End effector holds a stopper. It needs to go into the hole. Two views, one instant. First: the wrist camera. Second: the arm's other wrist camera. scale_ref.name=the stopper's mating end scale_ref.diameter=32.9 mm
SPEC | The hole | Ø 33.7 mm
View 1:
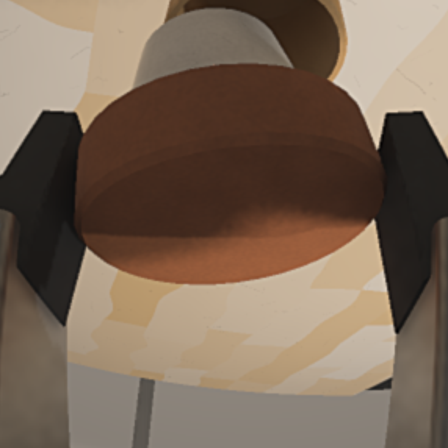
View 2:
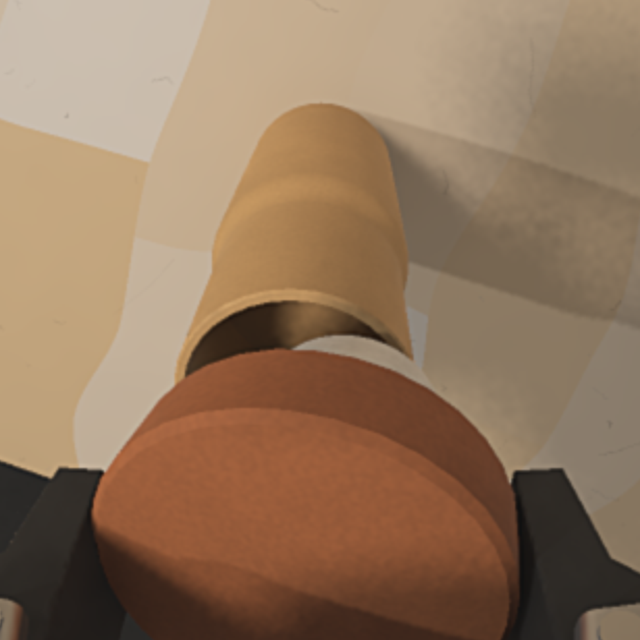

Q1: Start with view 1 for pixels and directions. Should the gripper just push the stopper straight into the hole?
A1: No. Swing the stopper's rear end 10 deg to the left and 4 deg nearer to the camera, pivoting on its leading end. Shift the stopper 8 mm to the right. Then guide it straight in.
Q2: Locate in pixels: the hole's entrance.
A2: x=254, y=51
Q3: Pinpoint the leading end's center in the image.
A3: x=210, y=62
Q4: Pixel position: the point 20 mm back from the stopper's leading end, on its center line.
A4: x=222, y=147
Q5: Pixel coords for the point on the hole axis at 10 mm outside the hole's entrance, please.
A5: x=253, y=85
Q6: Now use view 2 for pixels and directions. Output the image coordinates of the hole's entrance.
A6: x=294, y=399
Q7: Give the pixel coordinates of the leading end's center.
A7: x=349, y=417
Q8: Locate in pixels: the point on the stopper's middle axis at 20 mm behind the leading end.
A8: x=321, y=505
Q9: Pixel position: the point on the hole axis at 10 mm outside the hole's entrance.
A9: x=289, y=442
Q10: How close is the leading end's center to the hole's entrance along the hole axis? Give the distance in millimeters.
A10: 4 mm
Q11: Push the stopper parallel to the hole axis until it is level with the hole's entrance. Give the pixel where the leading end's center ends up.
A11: x=349, y=401
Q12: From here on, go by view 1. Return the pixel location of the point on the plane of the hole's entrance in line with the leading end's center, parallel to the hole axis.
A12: x=211, y=49
